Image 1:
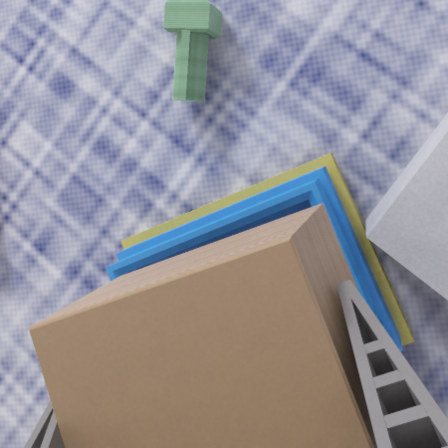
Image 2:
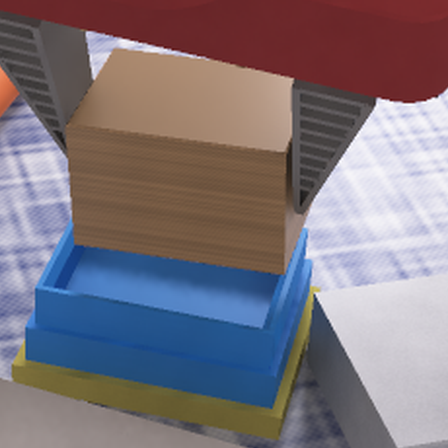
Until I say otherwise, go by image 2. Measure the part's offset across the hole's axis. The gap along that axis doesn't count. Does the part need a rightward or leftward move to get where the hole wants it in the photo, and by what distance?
Leftward, 5 mm
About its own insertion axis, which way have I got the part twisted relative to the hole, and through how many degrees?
Clockwise, through 2 degrees.
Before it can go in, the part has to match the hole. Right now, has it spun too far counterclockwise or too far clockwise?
clockwise
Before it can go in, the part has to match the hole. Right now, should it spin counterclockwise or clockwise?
counterclockwise
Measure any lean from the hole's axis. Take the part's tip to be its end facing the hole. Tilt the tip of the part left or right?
Left
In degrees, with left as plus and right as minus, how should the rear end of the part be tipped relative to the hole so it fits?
-4°
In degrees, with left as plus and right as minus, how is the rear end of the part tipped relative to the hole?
+4°
